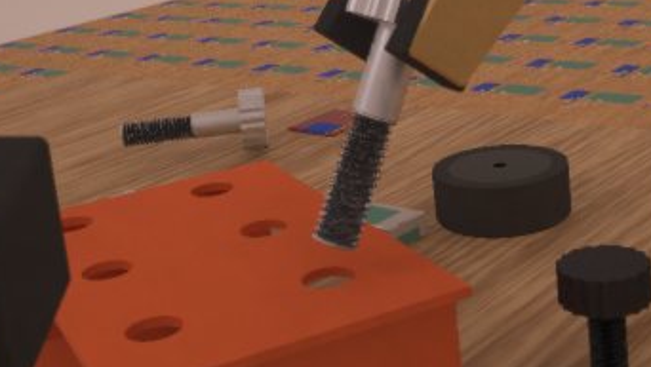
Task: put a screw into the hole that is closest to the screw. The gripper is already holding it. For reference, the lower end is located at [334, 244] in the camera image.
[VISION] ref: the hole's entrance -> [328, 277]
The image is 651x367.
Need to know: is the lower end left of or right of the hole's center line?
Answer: right
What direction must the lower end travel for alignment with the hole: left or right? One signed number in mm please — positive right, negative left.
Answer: -2.6
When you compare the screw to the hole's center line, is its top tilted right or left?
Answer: right
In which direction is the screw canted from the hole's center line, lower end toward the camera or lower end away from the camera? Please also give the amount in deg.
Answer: 11 degrees toward
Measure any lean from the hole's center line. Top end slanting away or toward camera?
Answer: away
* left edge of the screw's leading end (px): [312, 237]
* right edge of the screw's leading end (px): [357, 250]
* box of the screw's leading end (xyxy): [312, 236, 357, 251]
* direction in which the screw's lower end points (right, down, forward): [-0.30, 0.95, 0.02]
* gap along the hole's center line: 8.5 mm
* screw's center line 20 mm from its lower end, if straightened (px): [325, 166]
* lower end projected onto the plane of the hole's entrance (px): [338, 276]
